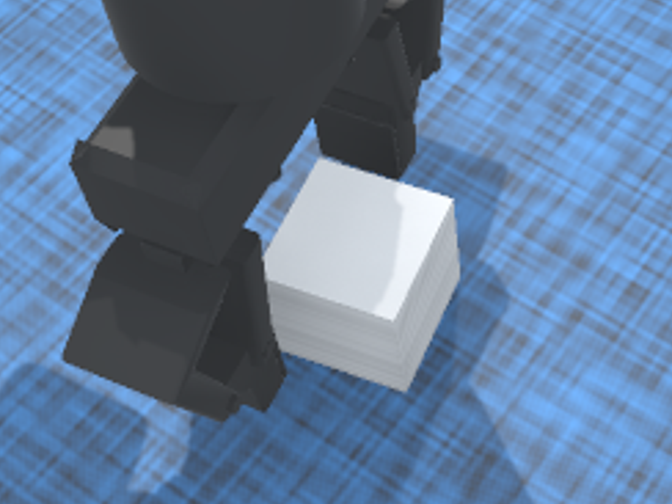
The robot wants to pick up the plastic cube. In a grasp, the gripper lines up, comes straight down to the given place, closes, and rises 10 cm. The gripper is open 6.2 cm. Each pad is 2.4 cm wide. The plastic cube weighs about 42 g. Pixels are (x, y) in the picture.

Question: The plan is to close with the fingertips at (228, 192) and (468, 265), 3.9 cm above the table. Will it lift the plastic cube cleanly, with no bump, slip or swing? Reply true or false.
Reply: false
